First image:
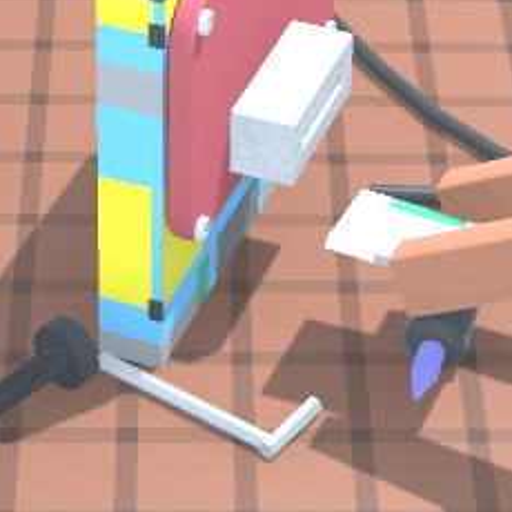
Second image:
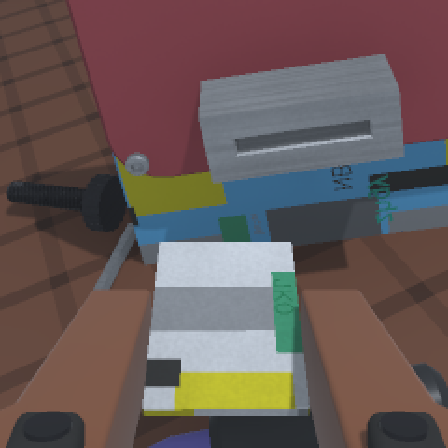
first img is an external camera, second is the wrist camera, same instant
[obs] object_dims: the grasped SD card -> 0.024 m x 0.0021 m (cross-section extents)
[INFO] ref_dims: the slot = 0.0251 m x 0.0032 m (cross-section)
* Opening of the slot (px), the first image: [323, 108]
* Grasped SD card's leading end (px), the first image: [343, 217]
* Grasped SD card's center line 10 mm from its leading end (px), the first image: [389, 231]
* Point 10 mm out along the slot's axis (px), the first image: [368, 119]
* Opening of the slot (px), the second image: [302, 138]
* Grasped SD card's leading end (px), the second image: [225, 245]
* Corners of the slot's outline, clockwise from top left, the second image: [235, 140], [369, 121], [370, 135], [237, 154]
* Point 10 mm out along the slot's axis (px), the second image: [308, 170]
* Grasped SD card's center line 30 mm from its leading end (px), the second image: [225, 399]
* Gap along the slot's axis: 11 mm
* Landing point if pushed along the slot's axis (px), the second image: [225, 206]
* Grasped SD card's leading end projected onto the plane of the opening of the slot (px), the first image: [294, 205]
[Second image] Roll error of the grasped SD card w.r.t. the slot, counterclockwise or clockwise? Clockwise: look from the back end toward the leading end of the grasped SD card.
Clockwise
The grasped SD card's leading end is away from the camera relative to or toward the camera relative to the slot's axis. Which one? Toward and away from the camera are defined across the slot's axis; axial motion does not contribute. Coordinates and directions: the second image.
Away
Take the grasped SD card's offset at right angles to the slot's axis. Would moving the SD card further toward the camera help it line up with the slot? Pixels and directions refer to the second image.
Yes
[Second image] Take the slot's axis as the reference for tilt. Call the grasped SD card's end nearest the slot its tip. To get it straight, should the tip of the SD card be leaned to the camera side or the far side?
Lean it 4° to the far side.
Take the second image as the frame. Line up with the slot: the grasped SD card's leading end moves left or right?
Right
